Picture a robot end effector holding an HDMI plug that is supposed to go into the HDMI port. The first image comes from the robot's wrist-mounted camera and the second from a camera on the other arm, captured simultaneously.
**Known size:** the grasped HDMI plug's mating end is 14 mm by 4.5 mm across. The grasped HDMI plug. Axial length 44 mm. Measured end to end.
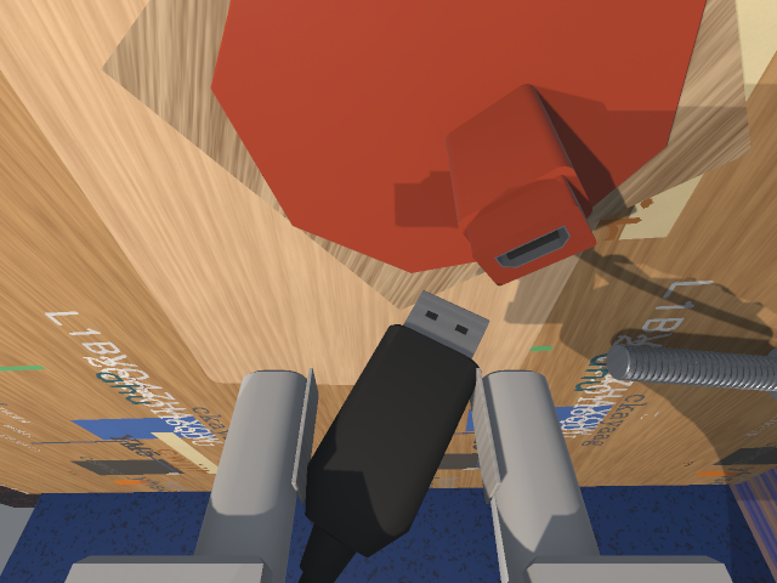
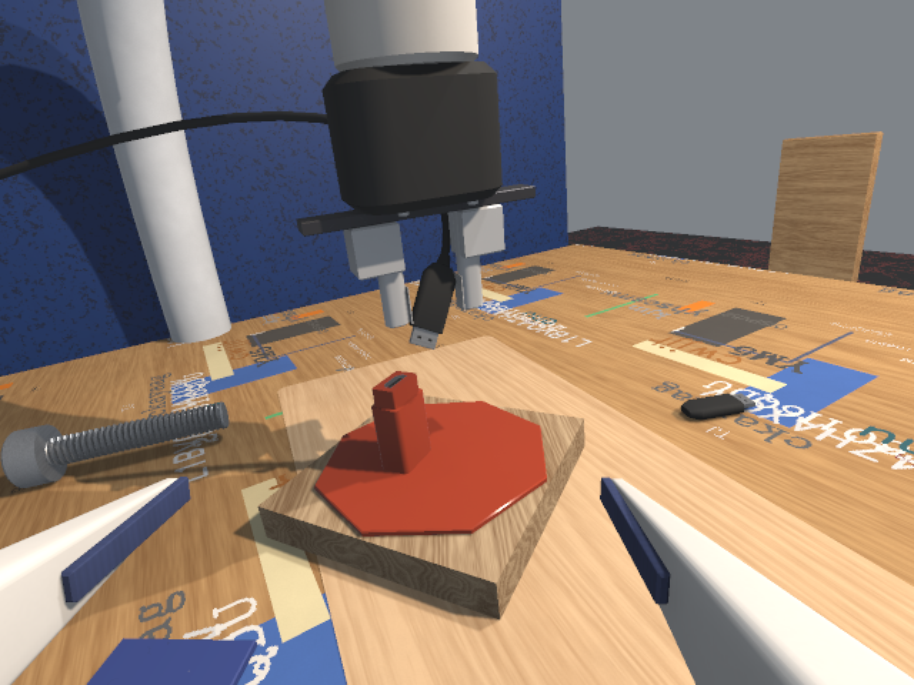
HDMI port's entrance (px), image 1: (533, 250)
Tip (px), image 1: (455, 309)
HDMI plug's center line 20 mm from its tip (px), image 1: (407, 399)
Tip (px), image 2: (421, 346)
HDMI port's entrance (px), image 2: (394, 380)
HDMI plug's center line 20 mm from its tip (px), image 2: (430, 309)
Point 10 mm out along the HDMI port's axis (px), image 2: (391, 363)
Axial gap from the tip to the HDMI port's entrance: 13.9 mm
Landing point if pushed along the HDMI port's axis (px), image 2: (424, 370)
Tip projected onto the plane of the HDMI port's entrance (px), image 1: (449, 258)

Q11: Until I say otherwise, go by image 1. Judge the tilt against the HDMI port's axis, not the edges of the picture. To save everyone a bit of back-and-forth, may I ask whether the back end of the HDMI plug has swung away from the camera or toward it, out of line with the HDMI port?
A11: Away

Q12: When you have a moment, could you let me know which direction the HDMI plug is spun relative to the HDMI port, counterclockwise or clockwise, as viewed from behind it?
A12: Clockwise

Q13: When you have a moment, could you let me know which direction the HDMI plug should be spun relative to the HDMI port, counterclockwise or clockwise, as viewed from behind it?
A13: Counterclockwise

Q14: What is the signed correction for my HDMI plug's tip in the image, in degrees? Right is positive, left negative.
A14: -31.3°

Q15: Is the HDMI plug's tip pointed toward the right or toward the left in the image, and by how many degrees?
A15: Toward the right, 31.3°

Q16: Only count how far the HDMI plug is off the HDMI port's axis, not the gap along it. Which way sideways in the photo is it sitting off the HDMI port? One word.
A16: left

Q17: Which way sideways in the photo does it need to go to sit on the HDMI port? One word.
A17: right
